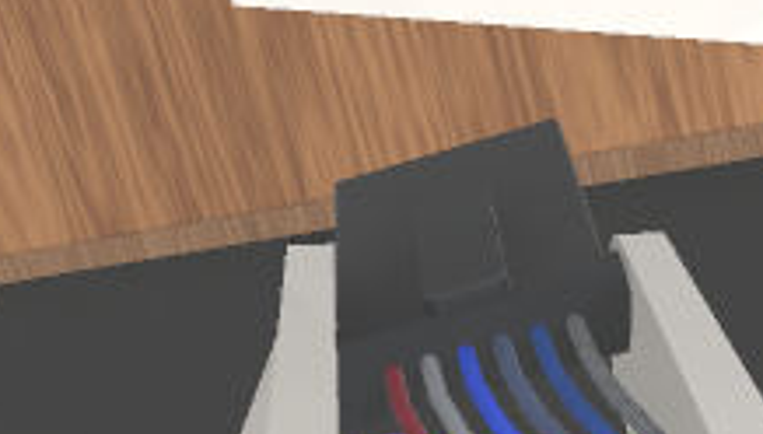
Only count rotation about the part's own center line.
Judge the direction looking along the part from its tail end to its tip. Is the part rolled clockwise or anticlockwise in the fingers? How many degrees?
anticlockwise, 15°
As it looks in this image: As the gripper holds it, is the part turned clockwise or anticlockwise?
anticlockwise
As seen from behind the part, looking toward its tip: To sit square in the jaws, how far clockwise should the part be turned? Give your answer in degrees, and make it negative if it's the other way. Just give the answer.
15
